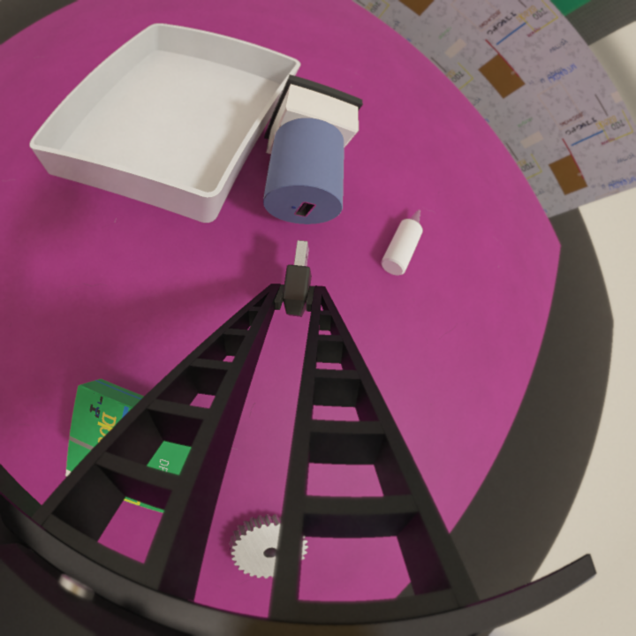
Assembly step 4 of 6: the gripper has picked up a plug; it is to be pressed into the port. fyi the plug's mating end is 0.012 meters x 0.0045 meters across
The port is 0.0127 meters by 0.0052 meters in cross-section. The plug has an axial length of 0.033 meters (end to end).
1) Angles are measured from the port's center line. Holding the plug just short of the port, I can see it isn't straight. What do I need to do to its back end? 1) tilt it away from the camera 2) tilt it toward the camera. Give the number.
2
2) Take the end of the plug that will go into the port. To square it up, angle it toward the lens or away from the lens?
Away from the lens
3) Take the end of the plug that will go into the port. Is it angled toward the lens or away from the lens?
Toward the lens
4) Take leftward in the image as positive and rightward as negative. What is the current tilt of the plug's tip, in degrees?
-3°
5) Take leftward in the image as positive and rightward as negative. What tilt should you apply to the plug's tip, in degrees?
3°
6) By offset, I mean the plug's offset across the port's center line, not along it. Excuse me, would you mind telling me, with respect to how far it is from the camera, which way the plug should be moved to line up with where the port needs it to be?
Nearer the camera
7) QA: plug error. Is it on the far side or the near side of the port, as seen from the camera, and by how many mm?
Far side, 4.0 mm
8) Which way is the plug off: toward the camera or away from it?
Away from the camera, 4.0 mm.
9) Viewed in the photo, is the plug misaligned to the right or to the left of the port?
Right
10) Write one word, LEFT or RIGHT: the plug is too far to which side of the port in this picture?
RIGHT
